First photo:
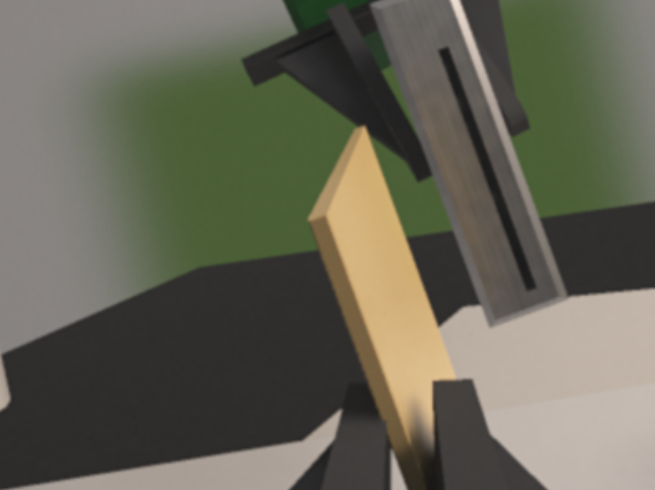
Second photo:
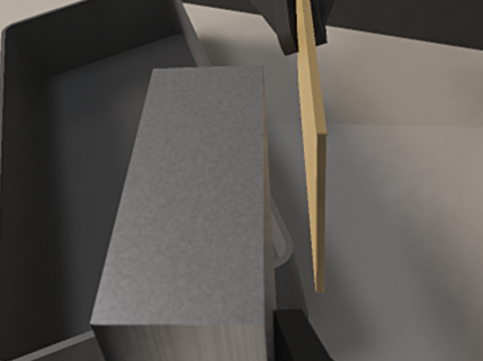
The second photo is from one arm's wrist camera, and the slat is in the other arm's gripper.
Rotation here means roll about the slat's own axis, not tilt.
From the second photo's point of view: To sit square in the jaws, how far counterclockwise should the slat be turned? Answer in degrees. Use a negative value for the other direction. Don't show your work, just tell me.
18
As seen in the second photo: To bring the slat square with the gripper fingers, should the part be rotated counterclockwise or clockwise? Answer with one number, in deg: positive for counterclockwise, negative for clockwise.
18
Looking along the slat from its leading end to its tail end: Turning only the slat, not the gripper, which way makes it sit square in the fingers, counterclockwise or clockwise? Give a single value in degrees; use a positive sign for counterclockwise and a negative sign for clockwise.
18
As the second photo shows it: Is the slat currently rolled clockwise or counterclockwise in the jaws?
Clockwise
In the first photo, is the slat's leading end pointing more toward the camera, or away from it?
Away
